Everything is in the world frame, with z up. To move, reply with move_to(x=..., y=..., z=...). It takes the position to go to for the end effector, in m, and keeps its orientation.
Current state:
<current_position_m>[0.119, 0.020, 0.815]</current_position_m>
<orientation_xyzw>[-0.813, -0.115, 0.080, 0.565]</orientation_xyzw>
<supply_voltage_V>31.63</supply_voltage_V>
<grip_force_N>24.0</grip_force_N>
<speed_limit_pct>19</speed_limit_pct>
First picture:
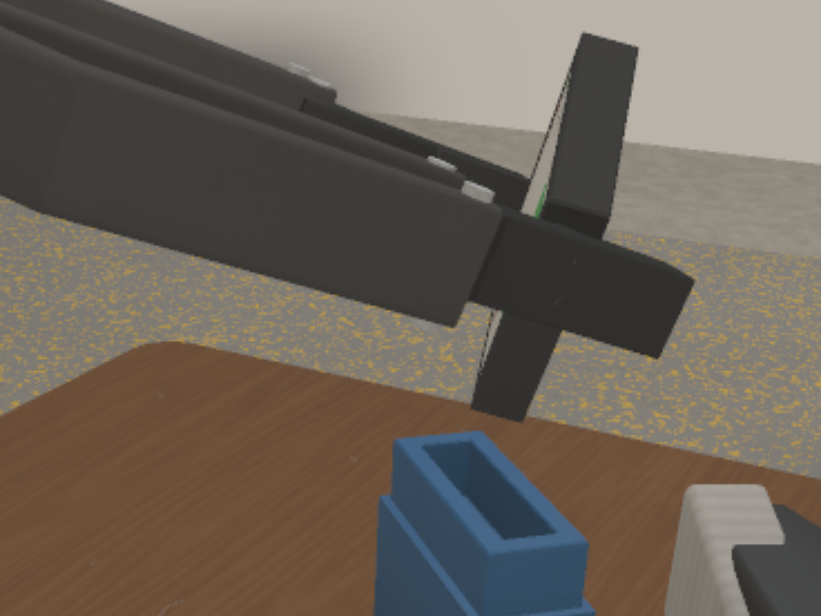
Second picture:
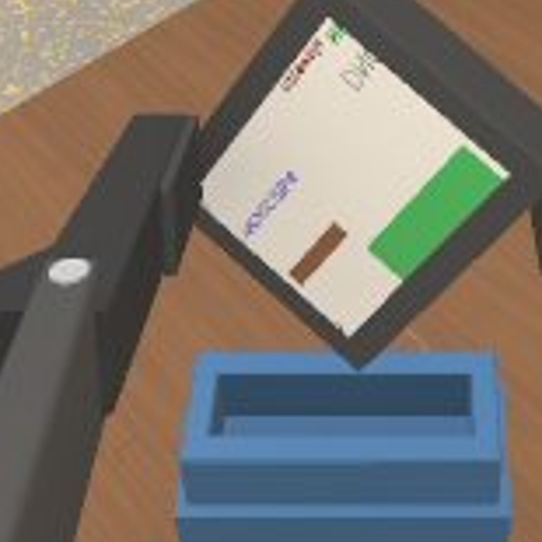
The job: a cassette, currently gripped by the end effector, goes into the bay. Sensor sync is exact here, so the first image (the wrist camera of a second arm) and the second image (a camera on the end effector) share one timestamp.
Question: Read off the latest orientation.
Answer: [-0.813, -0.115, 0.080, 0.565]
